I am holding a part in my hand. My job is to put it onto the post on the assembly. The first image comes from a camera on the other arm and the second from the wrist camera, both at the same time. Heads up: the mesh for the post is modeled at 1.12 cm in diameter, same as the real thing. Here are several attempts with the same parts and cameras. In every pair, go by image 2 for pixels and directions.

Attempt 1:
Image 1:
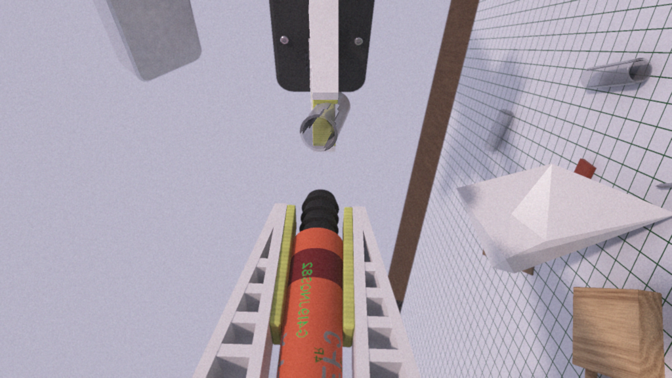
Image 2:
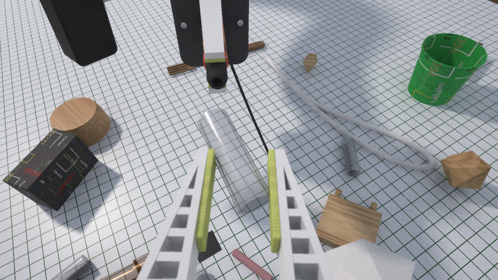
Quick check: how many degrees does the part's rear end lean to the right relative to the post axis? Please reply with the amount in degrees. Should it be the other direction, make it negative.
18.3
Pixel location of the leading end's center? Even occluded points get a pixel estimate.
[212, 119]
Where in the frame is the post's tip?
[217, 82]
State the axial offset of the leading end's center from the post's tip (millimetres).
29.6 mm

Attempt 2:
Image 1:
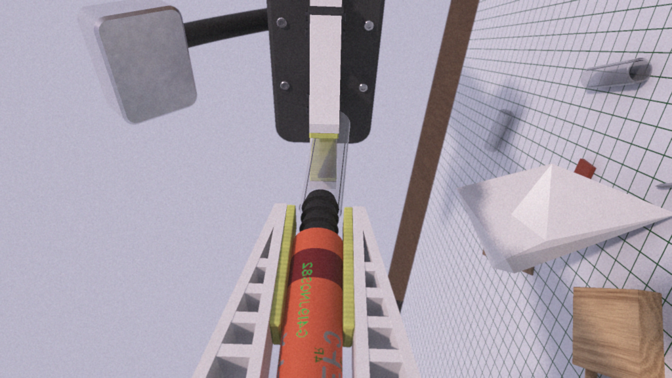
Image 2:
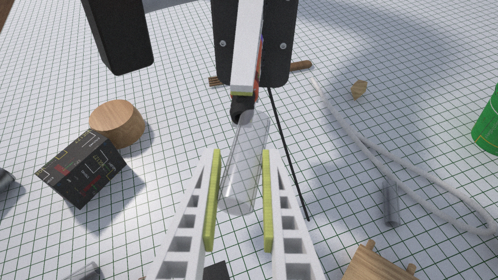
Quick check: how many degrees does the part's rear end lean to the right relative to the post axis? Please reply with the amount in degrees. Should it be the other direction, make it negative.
-6.4
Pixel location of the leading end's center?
[255, 120]
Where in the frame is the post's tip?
[240, 118]
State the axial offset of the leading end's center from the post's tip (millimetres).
1.0 mm

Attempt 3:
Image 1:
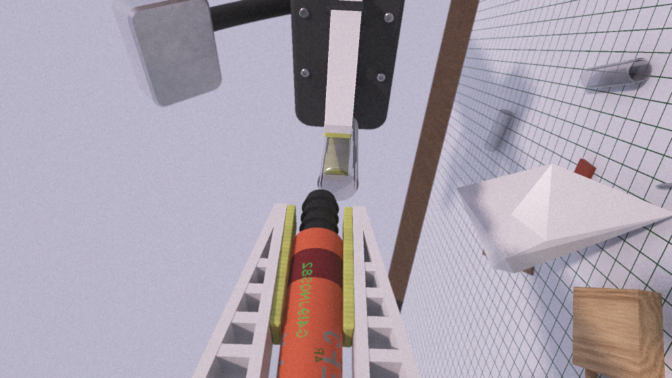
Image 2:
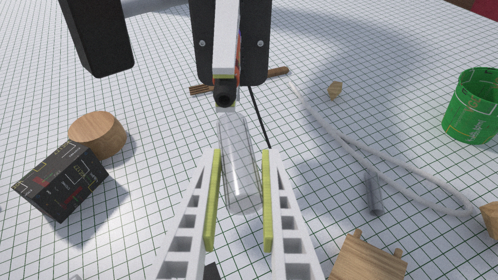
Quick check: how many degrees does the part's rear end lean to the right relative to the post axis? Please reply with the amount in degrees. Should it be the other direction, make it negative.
8.5
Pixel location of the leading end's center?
[231, 123]
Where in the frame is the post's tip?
[224, 100]
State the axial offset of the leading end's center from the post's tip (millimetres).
10.8 mm

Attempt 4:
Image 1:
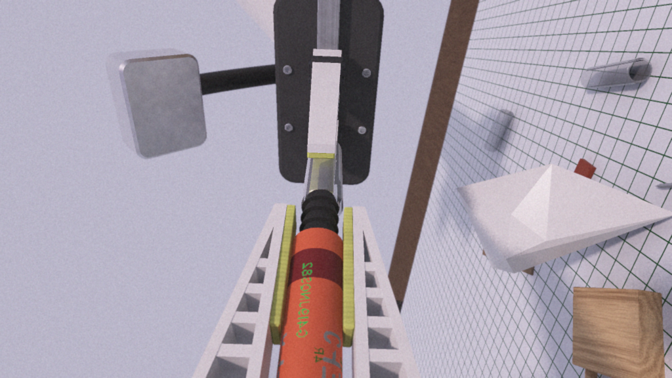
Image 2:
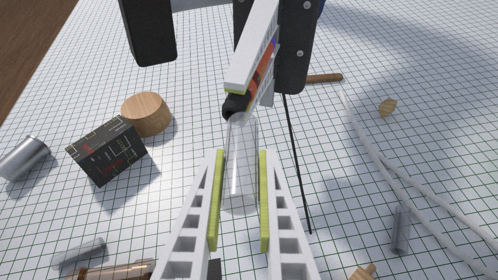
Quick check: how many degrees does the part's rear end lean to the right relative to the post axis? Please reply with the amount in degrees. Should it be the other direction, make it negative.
12.9
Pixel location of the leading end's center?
[243, 123]
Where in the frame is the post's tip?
[230, 115]
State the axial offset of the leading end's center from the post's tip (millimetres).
3.7 mm

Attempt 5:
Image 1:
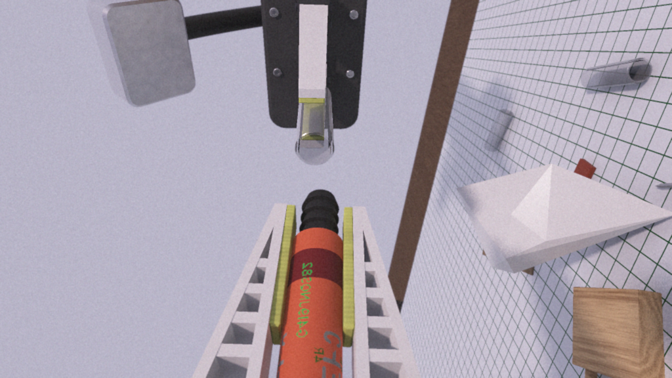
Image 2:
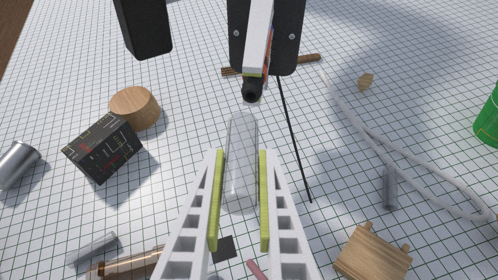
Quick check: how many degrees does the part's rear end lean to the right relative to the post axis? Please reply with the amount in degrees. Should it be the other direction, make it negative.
5.5
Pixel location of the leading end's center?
[243, 123]
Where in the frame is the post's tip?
[250, 96]
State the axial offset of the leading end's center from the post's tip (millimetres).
23.7 mm
